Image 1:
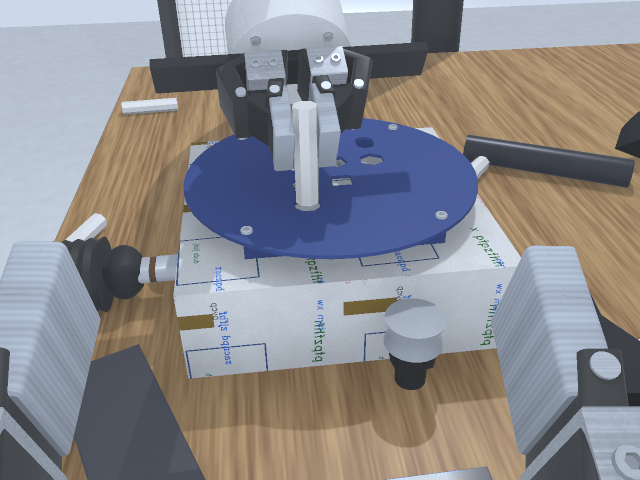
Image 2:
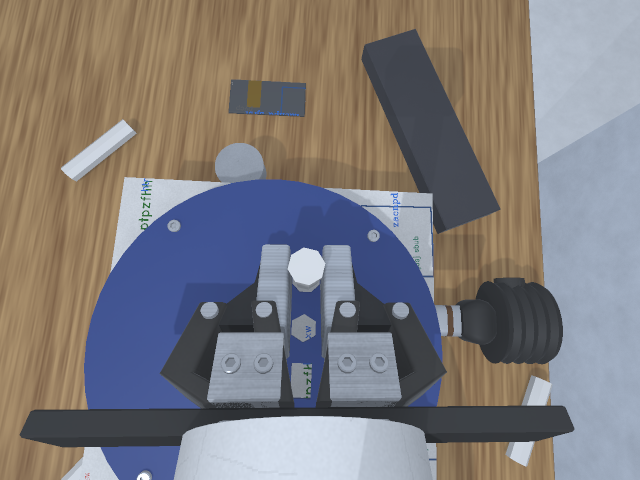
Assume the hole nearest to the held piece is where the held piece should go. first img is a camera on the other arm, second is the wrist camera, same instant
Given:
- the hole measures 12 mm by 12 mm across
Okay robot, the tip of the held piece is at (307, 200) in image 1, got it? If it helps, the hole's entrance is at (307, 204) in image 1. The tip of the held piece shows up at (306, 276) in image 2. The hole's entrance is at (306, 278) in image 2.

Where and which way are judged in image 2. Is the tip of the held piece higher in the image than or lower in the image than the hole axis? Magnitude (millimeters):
Higher, 0.5 mm
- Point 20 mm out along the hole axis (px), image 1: (306, 166)
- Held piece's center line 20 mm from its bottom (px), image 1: (306, 162)
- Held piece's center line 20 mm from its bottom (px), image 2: (306, 273)
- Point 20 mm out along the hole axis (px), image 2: (306, 274)
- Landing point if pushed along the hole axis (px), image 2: (306, 277)
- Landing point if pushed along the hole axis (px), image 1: (307, 204)
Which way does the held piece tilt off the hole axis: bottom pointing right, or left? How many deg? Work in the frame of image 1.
0°
